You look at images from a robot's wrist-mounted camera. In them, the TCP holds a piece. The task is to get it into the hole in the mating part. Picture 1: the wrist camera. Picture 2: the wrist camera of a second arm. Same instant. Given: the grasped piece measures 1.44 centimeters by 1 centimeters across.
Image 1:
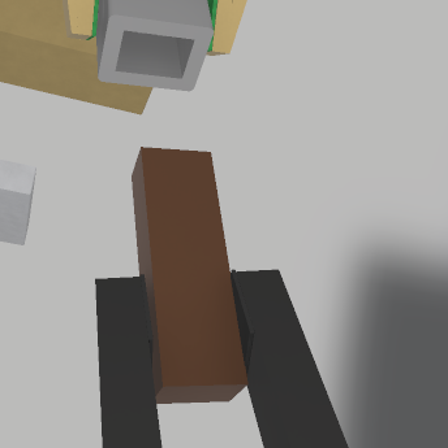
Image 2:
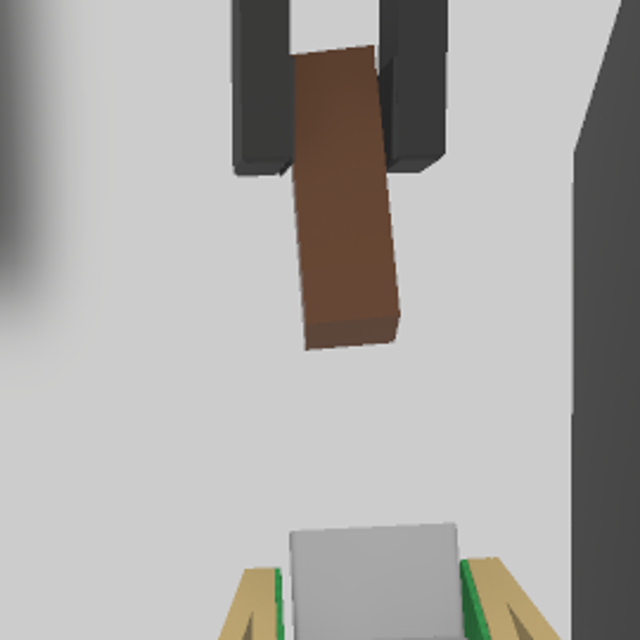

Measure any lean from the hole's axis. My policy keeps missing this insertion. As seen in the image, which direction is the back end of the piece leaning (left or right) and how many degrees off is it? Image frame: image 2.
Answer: Left, 2 degrees

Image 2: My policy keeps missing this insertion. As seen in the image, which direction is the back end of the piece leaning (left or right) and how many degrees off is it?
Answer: Left, 2 degrees

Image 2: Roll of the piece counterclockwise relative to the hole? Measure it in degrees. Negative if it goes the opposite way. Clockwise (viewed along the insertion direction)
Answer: 0

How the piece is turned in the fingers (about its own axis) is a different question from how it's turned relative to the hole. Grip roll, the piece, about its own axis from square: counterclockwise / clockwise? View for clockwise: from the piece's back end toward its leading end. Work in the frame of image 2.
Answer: Clockwise

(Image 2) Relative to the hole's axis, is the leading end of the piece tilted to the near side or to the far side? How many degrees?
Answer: Near side, 4 deg

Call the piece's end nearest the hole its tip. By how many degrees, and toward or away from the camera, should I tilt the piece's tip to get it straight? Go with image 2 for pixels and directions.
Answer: 4 degrees, away from the camera.
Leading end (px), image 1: (170, 164)
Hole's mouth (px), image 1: (154, 55)
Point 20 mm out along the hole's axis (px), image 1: (161, 118)
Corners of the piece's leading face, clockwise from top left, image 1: (140, 146), (211, 151), (197, 179), (131, 176)
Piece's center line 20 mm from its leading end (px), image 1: (180, 250)
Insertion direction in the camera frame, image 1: [-0.10, -0.82, 0.56]
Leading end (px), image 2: (351, 333)
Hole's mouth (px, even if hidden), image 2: (368, 538)
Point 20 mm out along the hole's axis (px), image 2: (360, 411)
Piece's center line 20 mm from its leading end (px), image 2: (341, 219)
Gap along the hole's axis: 32.9 mm
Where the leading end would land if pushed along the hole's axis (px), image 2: (362, 538)
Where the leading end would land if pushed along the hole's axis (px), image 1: (157, 56)
